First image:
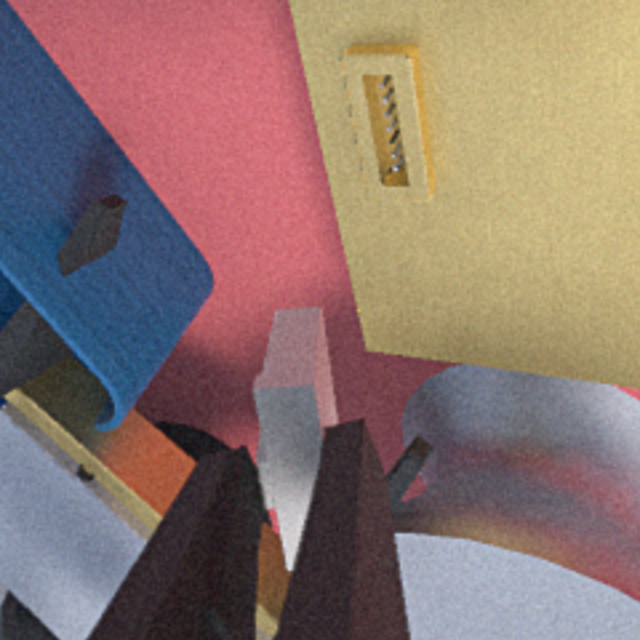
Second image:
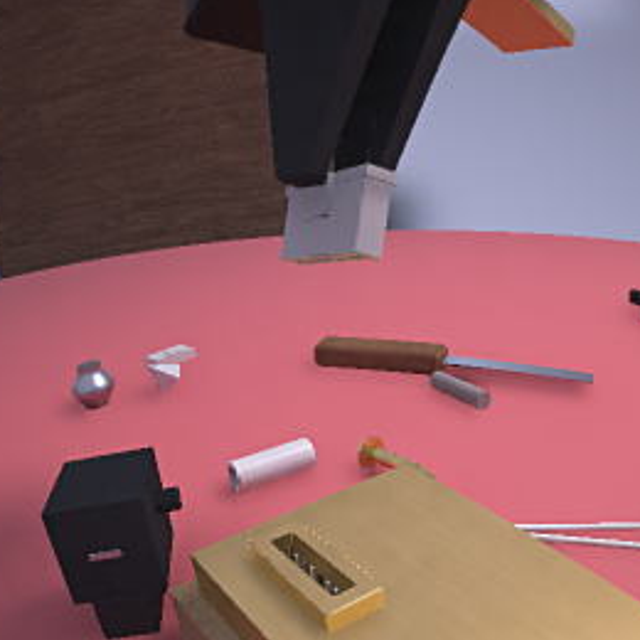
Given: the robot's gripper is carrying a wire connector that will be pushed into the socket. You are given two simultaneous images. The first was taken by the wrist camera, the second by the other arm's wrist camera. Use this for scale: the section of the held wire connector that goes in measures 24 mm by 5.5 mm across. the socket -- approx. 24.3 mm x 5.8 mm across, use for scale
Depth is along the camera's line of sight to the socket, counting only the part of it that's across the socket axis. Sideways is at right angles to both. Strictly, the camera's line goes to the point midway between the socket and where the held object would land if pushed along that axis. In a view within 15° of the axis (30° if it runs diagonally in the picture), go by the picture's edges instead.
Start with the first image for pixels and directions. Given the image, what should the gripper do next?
Tilt the wire connector's rear end 12 deg left and 18 deg away from the camera, pivoting on its leading end. Turn it 2 deg counterclockwise, as seen from its rear end. Shift the wire connector 8 mm left and 5 mm away from the camera. Then guide it straight in.
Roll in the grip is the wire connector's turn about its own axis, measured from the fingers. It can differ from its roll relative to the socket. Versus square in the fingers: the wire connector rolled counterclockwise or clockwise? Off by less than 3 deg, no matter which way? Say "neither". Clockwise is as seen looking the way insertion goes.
Clockwise
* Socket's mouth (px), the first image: (386, 133)
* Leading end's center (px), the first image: (310, 389)
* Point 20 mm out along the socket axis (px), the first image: (350, 195)
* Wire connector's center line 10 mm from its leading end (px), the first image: (303, 450)
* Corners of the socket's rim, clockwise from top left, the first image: (361, 74), (392, 74), (409, 187), (381, 185)
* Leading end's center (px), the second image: (326, 259)
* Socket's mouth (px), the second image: (311, 561)
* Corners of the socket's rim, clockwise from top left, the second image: (269, 541), (292, 531), (357, 584), (333, 597)
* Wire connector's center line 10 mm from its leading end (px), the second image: (334, 204)
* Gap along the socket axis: 59 mm
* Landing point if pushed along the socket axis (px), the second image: (347, 545)
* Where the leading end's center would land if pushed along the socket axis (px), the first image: (433, 135)
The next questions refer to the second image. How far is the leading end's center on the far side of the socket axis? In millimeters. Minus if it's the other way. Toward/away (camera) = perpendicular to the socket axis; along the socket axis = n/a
5
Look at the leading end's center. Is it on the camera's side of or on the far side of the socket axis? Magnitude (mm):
5 mm to the far side
